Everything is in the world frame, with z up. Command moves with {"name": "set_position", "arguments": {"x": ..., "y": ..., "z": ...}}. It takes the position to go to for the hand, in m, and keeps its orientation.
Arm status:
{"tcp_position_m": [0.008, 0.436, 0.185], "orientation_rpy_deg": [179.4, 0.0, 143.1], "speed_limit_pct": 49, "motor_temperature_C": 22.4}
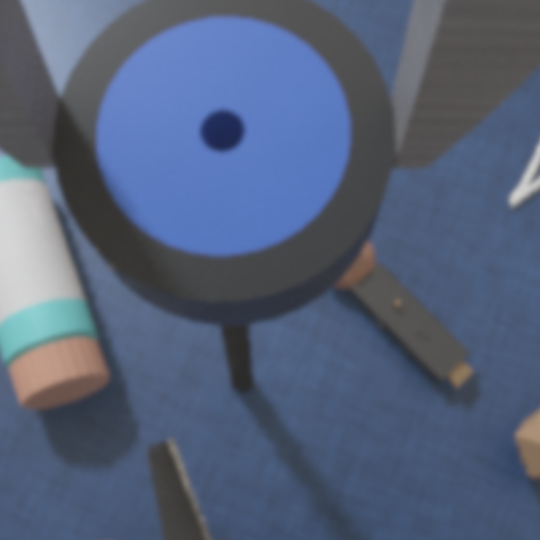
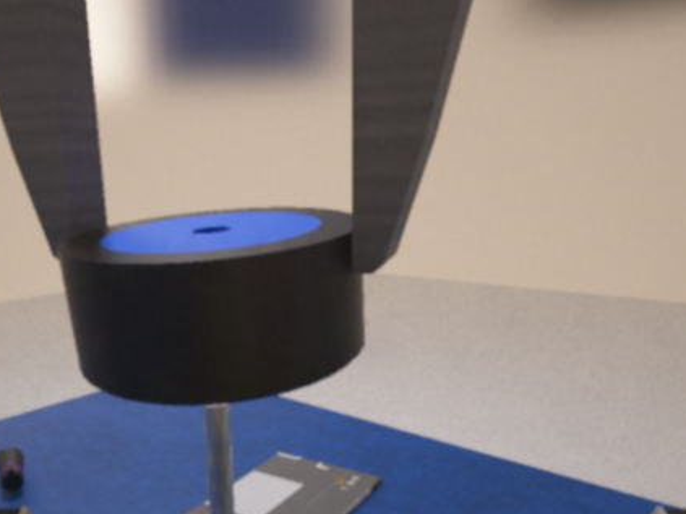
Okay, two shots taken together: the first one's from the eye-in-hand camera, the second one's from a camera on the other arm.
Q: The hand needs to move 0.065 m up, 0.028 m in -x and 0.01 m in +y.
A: {"name": "set_position", "arguments": {"x": -0.020, "y": 0.446, "z": 0.250}}
